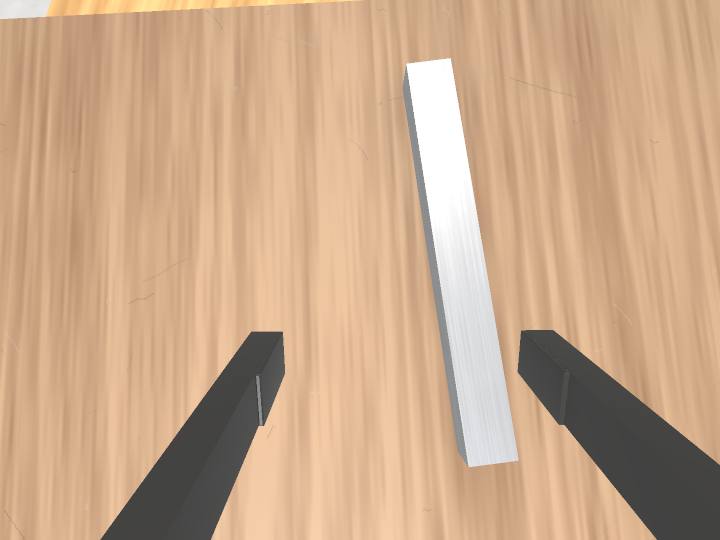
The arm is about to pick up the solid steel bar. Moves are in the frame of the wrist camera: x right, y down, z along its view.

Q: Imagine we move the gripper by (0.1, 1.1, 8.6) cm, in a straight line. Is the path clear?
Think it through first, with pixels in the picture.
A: Path of the gripper's tip: (401, 351) to (385, 337)
Height above the table: 10.1 cm to 1.4 cm
After 7.8 cm, a finger hits the solid steel bar at (474, 350).
Answer: No.

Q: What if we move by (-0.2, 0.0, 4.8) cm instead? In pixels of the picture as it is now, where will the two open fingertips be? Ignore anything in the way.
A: (302, 327) and (466, 326)

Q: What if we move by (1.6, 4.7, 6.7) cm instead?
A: (348, 426) and (495, 426)

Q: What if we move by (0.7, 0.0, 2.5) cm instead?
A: (319, 337) and (511, 336)

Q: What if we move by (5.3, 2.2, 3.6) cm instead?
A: (446, 391) and (624, 390)

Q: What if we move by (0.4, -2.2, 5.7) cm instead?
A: (319, 272) and (474, 271)

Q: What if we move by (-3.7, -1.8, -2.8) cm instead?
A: (81, 291) and (392, 289)

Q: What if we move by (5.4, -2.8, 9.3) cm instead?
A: (425, 259) and (554, 258)
